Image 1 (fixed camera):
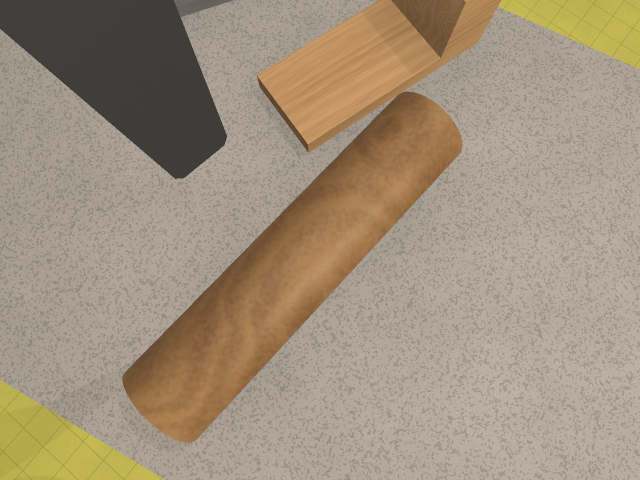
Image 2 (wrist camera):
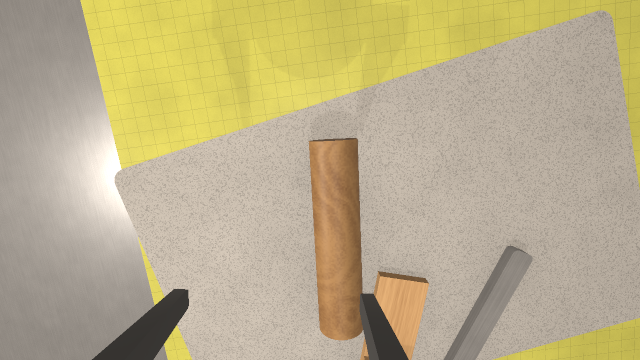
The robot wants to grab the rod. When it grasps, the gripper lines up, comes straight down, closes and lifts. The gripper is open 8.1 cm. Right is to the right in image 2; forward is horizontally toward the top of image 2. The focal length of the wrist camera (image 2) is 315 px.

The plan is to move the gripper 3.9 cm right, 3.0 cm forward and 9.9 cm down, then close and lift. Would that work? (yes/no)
no

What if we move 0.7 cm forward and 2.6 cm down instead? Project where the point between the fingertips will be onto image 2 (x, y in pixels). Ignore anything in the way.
[280, 262]

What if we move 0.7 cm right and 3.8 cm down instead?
[295, 264]
